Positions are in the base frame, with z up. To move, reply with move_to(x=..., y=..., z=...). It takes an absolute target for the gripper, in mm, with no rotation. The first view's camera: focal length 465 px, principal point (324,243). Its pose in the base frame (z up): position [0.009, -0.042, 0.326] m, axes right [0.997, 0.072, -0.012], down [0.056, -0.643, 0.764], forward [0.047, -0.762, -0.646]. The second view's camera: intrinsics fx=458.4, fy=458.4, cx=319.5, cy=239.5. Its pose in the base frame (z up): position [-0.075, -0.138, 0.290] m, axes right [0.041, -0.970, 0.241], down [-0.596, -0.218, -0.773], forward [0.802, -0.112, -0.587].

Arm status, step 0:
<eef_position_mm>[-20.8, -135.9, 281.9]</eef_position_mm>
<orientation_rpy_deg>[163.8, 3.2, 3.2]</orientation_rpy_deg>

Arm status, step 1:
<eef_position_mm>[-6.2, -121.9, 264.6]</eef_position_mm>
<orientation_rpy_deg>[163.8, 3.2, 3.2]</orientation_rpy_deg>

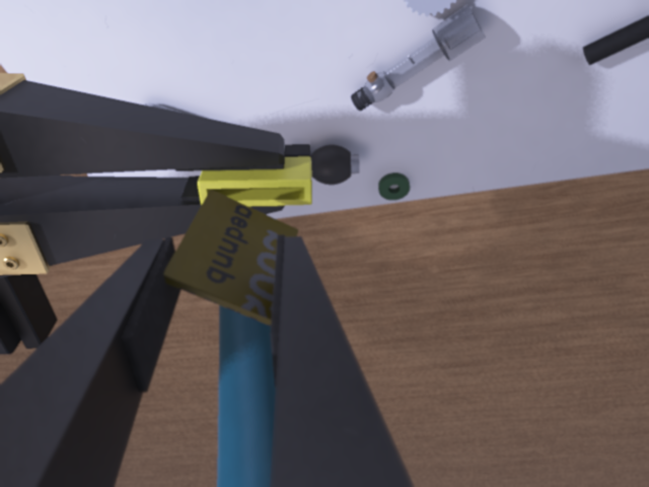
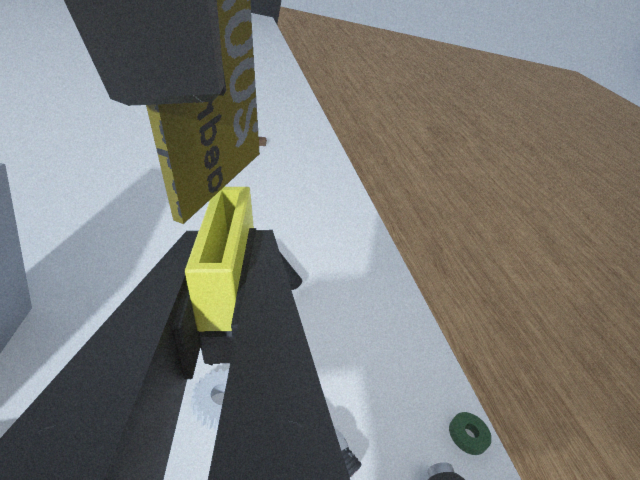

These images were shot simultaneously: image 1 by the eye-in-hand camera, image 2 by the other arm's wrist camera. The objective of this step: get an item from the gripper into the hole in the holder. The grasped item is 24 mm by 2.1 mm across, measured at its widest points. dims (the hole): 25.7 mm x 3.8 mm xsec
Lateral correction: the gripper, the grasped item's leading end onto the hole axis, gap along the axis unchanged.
move_to(x=-6.3, y=-121.2, z=264.4)
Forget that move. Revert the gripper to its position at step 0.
move_to(x=-20.8, y=-135.9, z=281.9)
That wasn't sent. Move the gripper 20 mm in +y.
move_to(x=-6.2, y=-101.9, z=264.6)
